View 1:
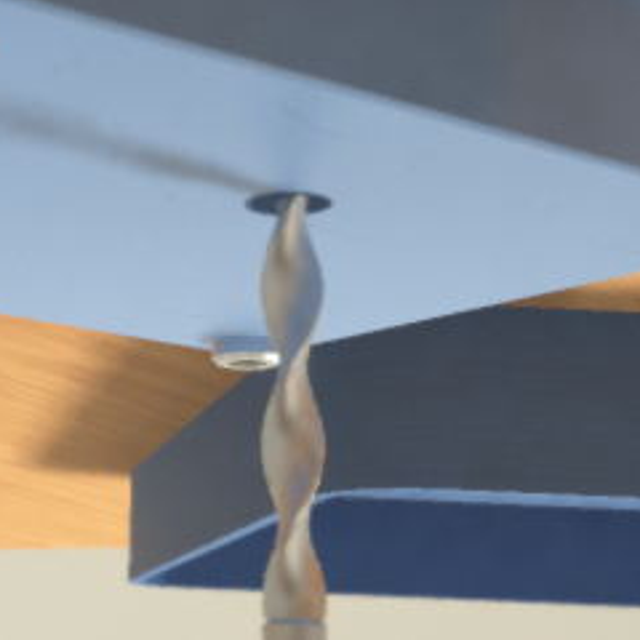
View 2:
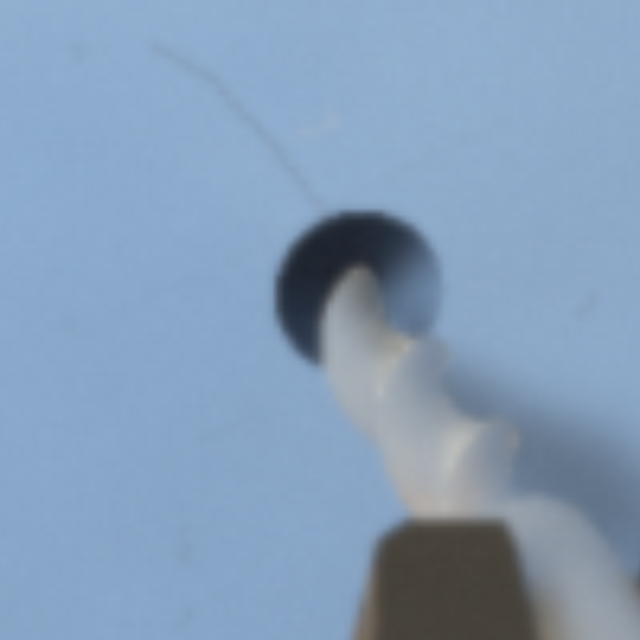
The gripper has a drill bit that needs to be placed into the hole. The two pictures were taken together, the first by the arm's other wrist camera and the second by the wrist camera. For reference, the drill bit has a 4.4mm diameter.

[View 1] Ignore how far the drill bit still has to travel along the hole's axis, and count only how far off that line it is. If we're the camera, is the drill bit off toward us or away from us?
toward us
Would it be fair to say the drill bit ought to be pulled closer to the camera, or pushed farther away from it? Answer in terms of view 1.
pushed
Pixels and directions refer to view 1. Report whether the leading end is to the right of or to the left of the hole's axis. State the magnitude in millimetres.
Right, 0.2 mm
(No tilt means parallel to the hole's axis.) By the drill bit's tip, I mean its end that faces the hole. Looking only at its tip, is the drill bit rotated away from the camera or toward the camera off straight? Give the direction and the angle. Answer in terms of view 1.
Toward the camera, 2°
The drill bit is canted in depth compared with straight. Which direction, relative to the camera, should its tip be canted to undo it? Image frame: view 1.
Away from the camera
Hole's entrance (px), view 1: (287, 204)
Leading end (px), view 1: (291, 202)
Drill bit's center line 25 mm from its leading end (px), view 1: (293, 554)
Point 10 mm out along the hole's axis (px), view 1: (286, 340)
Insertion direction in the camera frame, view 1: [0.04, -0.99, 0.14]
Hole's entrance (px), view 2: (358, 292)
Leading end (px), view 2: (358, 325)
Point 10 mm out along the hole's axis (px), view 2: (416, 369)
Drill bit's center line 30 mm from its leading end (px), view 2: (533, 568)
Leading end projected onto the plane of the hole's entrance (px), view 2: (357, 323)
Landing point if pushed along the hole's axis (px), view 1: (291, 199)
